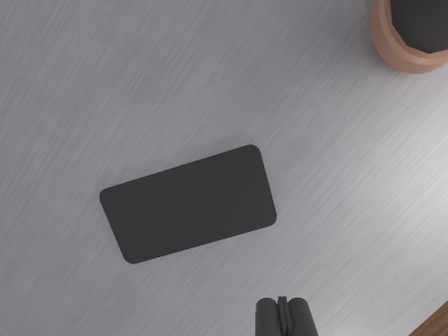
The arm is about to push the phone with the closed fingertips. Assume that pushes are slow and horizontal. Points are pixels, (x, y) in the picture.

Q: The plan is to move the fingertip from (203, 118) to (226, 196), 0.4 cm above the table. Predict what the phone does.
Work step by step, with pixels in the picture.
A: In the picture, it goes mostly down.
The center of mass is at (189, 207).
The push's line passes right of the center of mass.
Pushing down, right of the center of mass, turns it clockwise.
Answer: It slides, and turns clockwise by about 25° (seen from above).
